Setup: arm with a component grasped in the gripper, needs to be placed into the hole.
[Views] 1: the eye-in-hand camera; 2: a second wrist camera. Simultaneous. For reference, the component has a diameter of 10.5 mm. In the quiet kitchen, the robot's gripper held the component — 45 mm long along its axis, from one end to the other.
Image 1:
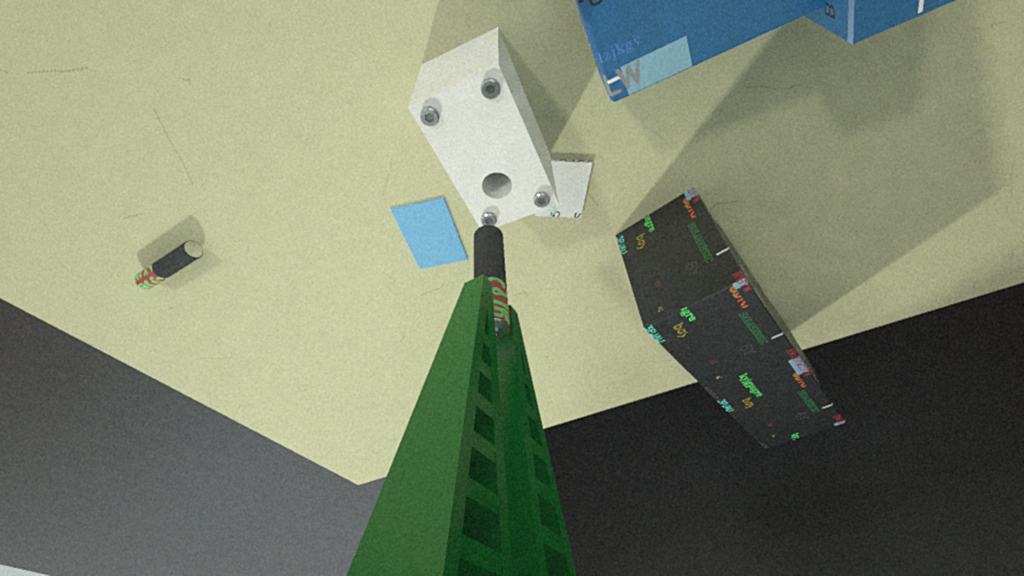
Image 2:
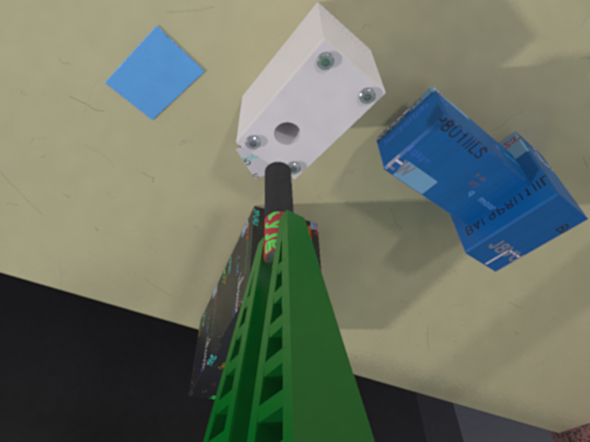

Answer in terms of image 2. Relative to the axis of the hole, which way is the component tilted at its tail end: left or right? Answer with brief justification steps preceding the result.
Tip at [277, 171]
20 mm back along its center line: [279, 206]
If it were straight, that would be at [277, 206]
The difference has a component of 1.5 px right
At about 2.77 px/mm, that's 1.5 / 2.77 = 0.5 mm
Its tail end leans asin(0.5 / 20) = 1° that way, so its tip points left
Answer: right
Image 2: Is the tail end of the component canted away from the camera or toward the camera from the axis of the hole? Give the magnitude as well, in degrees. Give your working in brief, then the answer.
Tip at [277, 171]
20 mm back along its center line: [279, 206]
If it were straight, that would be at [277, 206]
The difference has a component of 0.7 px away from the camera
At about 2.01 px/mm, that's 0.7 / 2.01 = 0.3 mm
Its tail end leans asin(0.3 / 20) = 1° that way, so its tip points toward the camera
Answer: away, 1°
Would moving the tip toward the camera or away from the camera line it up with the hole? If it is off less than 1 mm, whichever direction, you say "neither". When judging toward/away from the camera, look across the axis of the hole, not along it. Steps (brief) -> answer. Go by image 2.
Image 2: tip at [277, 171], hole at [287, 133]
Image 1: tip at [488, 236], hole at [496, 185]
Let g be the gap along the axis, d the offset away from image 2's camera, and s the offset to the right in image 2
s ≈ -3.9 mm
In image 2 it looks 14.5 mm out along the axis: 0.55 g + 0.83 d + 0.02 s = 14.5
In image 1 it looks -3.3 mm across the axis (right is positive): 0.89 d + 0.46 s = -3.3
Solving: g = 29.1 mm, d = -1.7 mm
Answer: away
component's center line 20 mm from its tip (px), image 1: [489, 273]
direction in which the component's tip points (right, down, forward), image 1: [-0.05, -0.68, 0.73]
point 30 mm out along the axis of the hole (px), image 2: [287, 176]
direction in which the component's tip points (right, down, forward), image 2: [-0.05, -0.73, 0.69]
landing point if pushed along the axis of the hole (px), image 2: [278, 130]
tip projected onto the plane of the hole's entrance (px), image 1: [488, 191]
